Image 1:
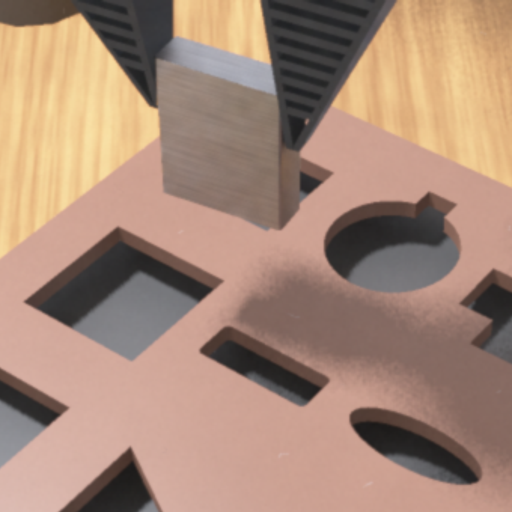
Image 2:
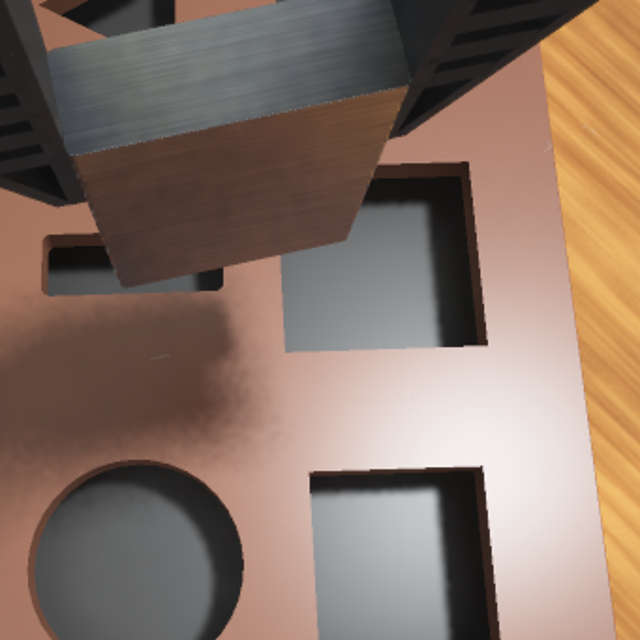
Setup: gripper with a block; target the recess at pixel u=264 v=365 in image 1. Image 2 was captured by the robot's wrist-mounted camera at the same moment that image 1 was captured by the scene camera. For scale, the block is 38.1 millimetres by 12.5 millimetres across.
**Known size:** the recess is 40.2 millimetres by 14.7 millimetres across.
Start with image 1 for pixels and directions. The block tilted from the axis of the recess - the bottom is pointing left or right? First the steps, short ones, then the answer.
Bottom at (231, 200)
30 mm back along its center line: (228, 108)
If it were straight, that would be at (223, 112)
The difference has a component of 5.6 px right
At about 3.69 px/mm, that's 5.6 / 3.69 = 1.5 mm
Its upper end leans asin(1.5 / 30) = 3° that way, so its bottom points left
Answer: Left

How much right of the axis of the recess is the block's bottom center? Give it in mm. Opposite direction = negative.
-5.6

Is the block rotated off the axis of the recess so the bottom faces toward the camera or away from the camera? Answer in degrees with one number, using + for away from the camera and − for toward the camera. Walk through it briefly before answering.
If it were straight, the block would be seen about 51° from end-on
It's seen about 54° from end-on
Its upper end leans 54 - 51 = 3° away from the camera, so its bottom points toward the camera
Answer: -3

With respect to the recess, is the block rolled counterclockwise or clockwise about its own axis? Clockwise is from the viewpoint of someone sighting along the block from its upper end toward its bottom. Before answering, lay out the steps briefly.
Across its bottom, its midline runs from (172, 181) to (290, 219)
Matched to the recess, that would run from (180, 175) to (284, 226)
So it's rolled about 11° counterclockwise
Answer: Counterclockwise

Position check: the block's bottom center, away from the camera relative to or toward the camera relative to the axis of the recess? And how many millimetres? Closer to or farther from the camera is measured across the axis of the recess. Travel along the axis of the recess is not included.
24.6 mm away

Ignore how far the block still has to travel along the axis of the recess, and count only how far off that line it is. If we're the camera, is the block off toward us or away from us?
away from us

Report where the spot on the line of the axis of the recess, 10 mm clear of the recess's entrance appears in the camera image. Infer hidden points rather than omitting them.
(262, 341)

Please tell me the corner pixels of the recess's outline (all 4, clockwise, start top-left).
(196, 351), (227, 323), (332, 379), (303, 408)

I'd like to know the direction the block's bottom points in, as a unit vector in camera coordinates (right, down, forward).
[-0.07, 0.66, 0.75]

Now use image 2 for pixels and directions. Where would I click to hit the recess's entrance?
(132, 262)

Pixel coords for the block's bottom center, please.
(227, 228)

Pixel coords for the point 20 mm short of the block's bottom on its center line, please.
(227, 170)

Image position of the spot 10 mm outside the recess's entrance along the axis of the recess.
(126, 241)

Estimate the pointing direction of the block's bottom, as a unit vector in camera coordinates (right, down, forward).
[0.00, 0.12, 0.99]

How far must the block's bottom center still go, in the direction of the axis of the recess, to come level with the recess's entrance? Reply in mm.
42.6 mm

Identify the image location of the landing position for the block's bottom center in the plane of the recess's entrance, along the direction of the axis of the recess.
(227, 322)

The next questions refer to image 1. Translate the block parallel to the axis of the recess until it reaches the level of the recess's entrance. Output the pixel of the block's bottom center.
(240, 310)
